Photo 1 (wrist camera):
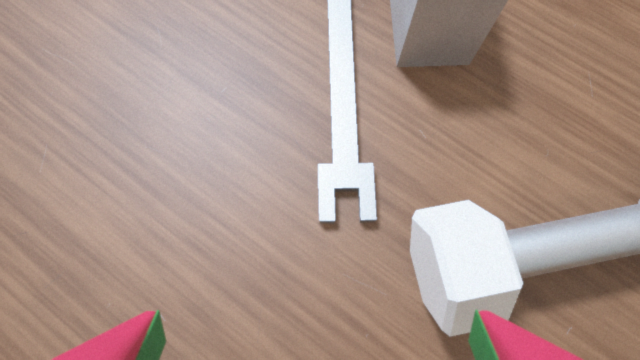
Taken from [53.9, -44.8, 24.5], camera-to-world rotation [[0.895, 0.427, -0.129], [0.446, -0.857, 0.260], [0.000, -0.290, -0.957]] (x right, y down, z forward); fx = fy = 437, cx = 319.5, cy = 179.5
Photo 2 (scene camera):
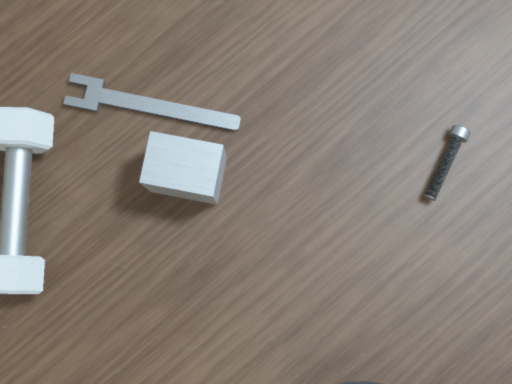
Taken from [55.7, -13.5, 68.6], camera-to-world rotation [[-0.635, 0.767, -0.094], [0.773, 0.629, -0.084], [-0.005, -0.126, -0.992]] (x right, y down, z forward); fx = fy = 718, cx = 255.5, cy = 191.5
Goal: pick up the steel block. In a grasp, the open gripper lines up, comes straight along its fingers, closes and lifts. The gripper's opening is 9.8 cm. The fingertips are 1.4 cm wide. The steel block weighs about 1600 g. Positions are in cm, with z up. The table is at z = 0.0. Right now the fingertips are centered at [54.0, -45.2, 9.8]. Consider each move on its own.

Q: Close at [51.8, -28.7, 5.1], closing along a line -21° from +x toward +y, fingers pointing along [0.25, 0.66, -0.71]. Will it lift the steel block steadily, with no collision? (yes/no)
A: no

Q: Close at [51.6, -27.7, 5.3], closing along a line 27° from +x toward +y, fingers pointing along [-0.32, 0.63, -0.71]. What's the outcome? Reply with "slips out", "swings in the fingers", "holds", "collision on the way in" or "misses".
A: swings in the fingers

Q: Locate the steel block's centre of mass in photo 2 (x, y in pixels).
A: [185, 169]
